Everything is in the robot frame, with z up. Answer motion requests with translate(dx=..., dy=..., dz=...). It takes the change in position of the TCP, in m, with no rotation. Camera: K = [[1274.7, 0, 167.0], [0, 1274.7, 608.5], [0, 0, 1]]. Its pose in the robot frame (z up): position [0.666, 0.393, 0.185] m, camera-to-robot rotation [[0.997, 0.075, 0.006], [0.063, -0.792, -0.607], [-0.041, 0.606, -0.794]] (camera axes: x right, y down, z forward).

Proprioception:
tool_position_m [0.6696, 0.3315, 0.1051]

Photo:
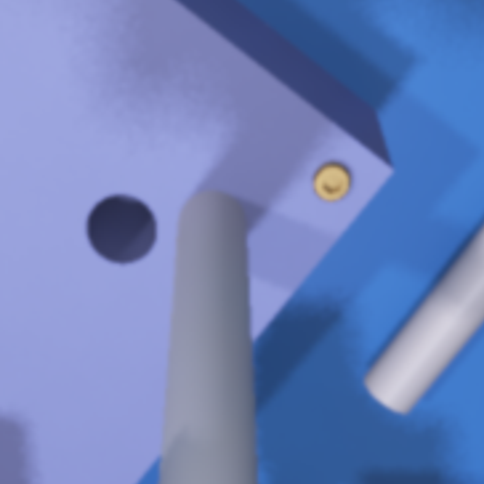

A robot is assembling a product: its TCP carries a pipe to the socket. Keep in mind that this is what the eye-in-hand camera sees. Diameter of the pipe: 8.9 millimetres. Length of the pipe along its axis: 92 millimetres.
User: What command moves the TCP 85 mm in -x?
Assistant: translate(dx=-0.0850, dy=0.0000, dz=0.0000)
